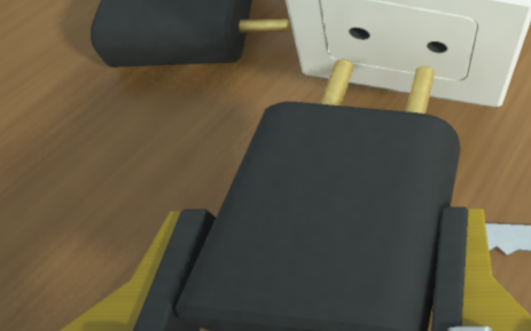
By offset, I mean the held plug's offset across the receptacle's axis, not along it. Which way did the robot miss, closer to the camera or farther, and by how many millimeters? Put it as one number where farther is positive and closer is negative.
-1.4 mm
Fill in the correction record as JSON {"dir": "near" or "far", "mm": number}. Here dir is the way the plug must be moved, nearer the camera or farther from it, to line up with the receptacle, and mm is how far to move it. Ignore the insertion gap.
{"dir": "far", "mm": 1.4}
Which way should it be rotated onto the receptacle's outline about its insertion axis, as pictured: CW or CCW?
CW
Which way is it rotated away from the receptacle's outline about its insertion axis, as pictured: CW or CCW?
CCW
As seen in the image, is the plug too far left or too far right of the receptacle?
Too far left
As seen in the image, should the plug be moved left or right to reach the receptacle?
Right
